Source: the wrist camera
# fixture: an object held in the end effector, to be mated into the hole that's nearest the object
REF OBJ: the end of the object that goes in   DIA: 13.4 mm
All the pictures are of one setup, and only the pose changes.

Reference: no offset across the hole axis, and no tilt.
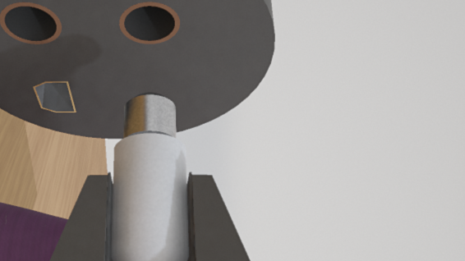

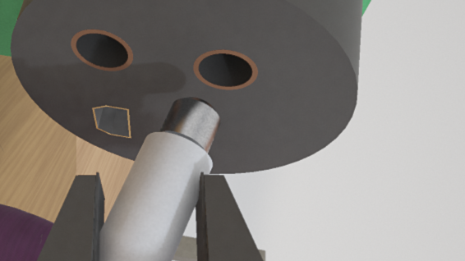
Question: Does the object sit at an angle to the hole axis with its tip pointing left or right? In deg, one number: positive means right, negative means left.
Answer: 13
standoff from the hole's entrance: 11.2 mm

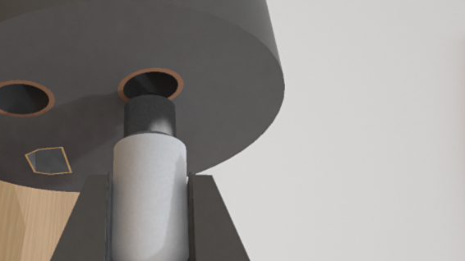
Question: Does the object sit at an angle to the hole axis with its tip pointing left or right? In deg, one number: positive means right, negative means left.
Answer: 6
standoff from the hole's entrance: 1.9 mm

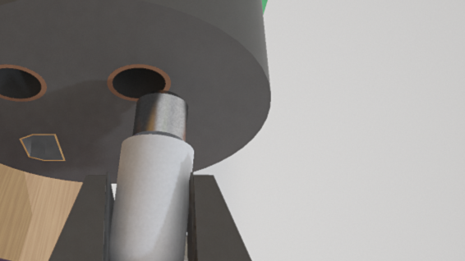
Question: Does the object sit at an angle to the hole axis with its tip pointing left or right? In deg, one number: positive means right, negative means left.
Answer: 6
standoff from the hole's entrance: 5.9 mm

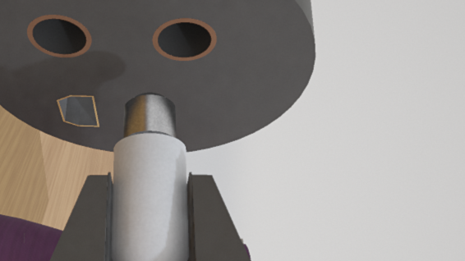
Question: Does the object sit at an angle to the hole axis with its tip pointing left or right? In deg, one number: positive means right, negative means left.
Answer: -2
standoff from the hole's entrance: 16.4 mm

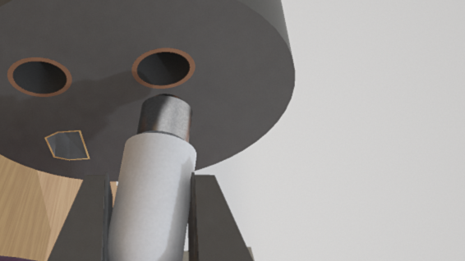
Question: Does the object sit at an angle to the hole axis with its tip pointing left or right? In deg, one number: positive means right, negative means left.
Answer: 12
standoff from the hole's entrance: 9.9 mm

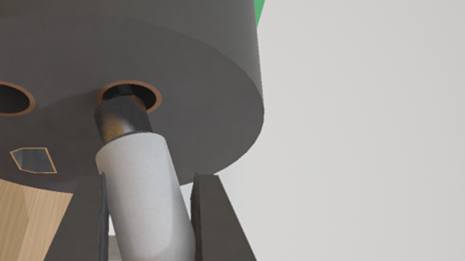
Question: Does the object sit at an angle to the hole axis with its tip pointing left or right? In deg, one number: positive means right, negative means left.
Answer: -15
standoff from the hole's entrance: 1.4 mm
